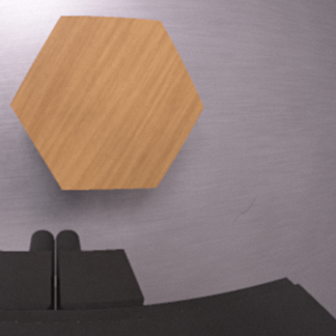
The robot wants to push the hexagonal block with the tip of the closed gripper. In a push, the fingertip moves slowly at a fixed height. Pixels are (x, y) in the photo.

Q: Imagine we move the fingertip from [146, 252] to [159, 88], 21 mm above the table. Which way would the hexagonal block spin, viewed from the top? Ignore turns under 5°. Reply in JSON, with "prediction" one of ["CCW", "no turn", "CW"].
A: {"prediction": "CCW"}

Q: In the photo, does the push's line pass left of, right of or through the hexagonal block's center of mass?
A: Right of it

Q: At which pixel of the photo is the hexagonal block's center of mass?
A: [105, 102]

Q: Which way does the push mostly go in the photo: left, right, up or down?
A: up
